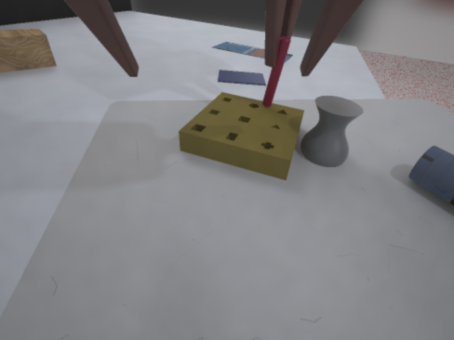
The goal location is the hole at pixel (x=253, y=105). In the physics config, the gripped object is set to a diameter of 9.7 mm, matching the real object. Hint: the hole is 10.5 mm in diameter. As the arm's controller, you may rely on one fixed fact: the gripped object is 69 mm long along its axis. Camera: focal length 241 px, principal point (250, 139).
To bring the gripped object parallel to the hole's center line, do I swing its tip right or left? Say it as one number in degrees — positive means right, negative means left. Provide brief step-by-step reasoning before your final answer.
Tip at (266, 105)
50 mm back along its center line: (279, 59)
If it were straight, that would be at (274, 55)
The difference has a component of 5.8 px right
At about 1.11 px/mm, that's 5.8 / 1.11 = 5.2 mm
Its top leans asin(5.2 / 50) = 6° that way, so its tip points left
Answer: 6
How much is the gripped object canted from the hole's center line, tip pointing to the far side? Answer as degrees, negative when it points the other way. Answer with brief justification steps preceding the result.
If it were straight, the gripped object would be seen about 65° from end-on
It's seen about 58° from end-on
Its top leans 65 - 58 = 7° to the near side, so its tip points to the far side
Answer: 7
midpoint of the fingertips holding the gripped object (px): (274, 65)
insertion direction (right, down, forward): [-0.10, 0.83, 0.55]
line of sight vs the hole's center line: 65 degrees
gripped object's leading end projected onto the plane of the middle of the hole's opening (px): (266, 107)
